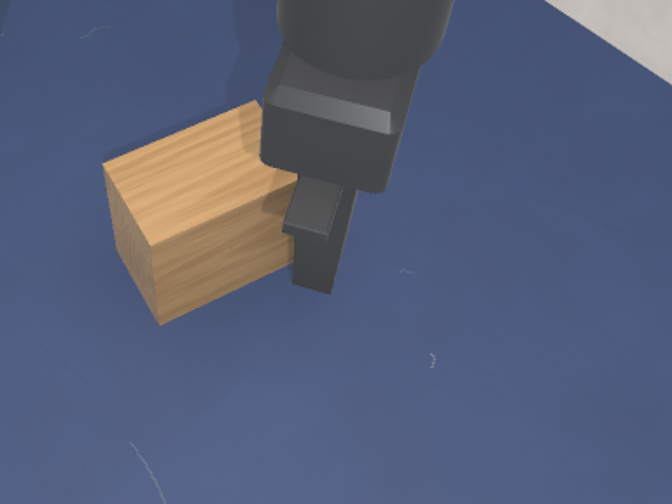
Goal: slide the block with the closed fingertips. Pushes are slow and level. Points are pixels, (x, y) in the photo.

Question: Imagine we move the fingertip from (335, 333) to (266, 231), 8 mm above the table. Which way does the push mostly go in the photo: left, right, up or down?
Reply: up

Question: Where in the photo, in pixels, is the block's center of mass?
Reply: (206, 215)

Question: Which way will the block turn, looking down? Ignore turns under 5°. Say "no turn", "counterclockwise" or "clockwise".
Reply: counterclockwise
